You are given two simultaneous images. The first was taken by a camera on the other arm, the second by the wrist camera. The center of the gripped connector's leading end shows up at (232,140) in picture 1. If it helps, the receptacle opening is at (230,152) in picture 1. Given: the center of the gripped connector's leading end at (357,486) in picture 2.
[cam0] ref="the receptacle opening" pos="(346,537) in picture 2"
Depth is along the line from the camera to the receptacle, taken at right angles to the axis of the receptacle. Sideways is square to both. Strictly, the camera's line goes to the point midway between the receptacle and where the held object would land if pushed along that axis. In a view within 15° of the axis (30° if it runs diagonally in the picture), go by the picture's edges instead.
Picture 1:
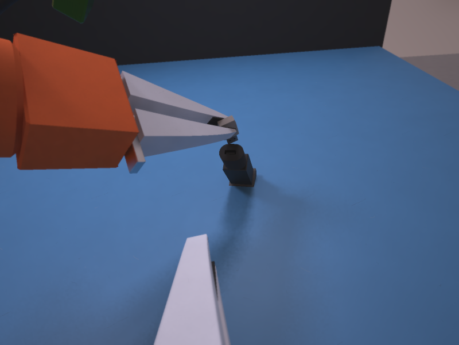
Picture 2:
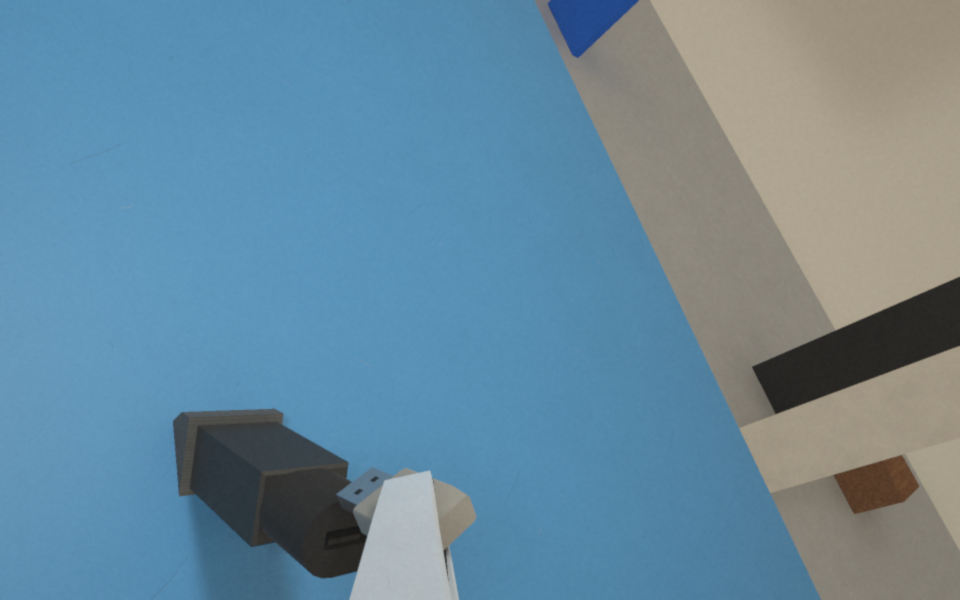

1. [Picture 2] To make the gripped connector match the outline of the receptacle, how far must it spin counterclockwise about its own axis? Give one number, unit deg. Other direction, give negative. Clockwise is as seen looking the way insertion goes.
-30
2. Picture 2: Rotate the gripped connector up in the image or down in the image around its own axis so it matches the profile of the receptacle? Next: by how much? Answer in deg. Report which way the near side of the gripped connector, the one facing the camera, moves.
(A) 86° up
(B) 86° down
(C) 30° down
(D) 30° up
D
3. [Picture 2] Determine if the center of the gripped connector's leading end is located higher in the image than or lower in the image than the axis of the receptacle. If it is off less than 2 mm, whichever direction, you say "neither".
higher
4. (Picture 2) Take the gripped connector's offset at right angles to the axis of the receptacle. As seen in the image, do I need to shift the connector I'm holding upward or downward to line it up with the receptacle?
downward
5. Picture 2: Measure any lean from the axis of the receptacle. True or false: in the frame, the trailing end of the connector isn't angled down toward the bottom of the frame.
True
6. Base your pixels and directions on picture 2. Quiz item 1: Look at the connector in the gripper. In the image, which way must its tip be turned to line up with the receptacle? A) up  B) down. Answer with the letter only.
A
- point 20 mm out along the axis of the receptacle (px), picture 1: (226,143)
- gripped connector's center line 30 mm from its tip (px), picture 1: (227,124)
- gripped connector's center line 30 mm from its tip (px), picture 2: (430,520)
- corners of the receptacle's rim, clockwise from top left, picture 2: (326,531), (367,524), (365,542), (323,551)
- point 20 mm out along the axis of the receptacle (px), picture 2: (390,569)
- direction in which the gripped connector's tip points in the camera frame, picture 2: [-0.69, -0.04, 0.72]
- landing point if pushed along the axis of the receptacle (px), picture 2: (356,486)
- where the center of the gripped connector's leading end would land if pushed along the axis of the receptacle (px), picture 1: (232,141)
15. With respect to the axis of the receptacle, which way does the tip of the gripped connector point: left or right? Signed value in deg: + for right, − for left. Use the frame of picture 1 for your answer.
-2
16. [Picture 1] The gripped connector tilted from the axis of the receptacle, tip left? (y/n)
yes
